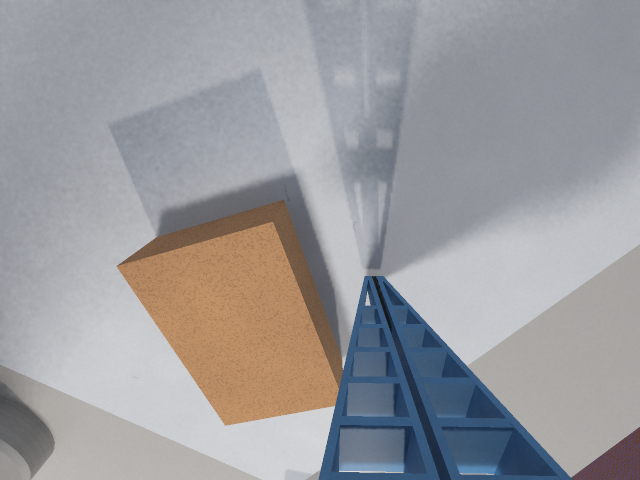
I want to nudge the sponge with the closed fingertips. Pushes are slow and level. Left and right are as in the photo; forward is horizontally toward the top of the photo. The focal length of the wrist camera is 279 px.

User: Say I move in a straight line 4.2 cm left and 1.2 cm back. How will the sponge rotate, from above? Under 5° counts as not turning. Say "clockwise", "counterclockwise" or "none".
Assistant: none

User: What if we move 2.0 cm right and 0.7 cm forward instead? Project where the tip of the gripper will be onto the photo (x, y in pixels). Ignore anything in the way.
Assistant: (416, 268)

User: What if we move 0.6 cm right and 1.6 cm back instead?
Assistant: (382, 307)
